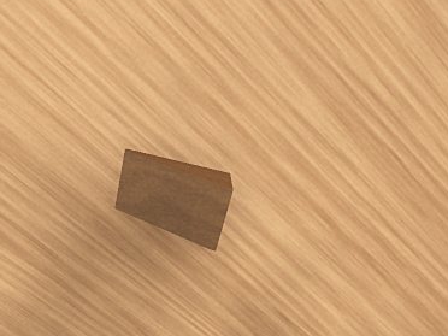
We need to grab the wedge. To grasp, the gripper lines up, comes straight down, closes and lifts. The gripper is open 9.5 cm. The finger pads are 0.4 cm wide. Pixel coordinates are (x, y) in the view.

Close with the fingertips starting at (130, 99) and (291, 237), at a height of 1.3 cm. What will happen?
It slips out as the fingers close.
